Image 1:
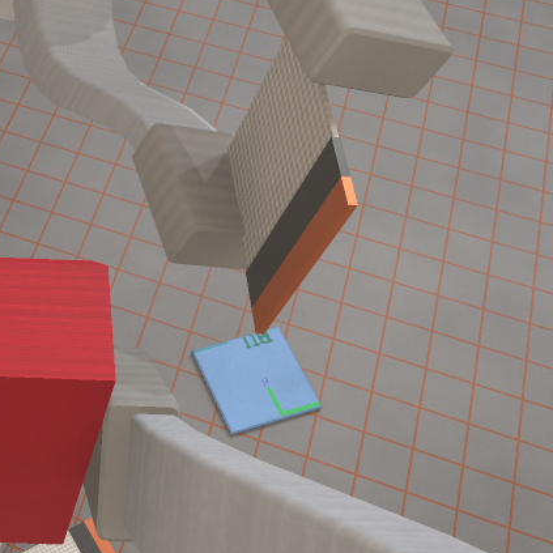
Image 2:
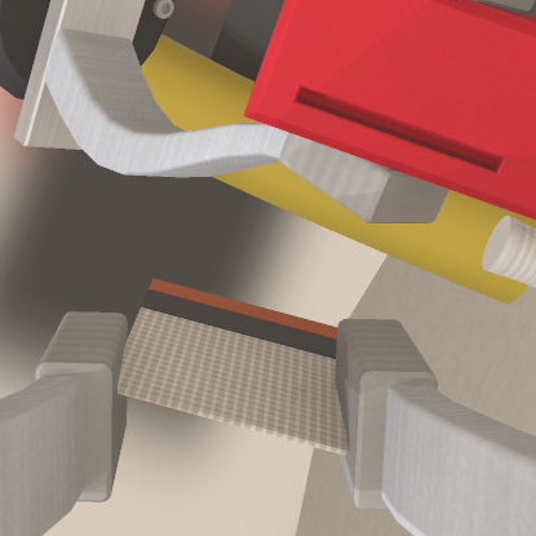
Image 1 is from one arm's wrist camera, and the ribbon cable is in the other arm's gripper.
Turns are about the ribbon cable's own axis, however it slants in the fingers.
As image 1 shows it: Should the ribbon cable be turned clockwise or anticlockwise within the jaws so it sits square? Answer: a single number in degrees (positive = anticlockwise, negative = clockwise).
-12
